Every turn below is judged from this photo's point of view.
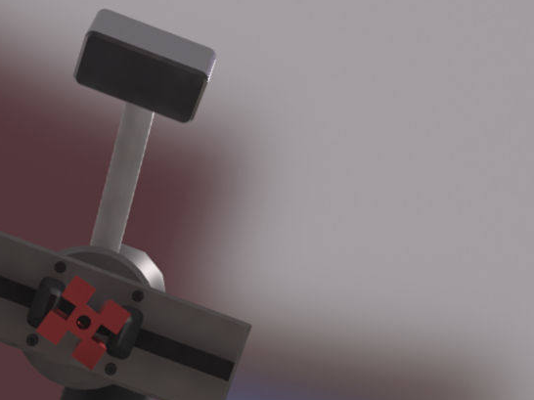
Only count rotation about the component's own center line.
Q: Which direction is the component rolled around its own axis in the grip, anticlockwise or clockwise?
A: Clockwise
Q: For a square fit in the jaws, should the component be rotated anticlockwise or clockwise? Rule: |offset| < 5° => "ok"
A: Anticlockwise
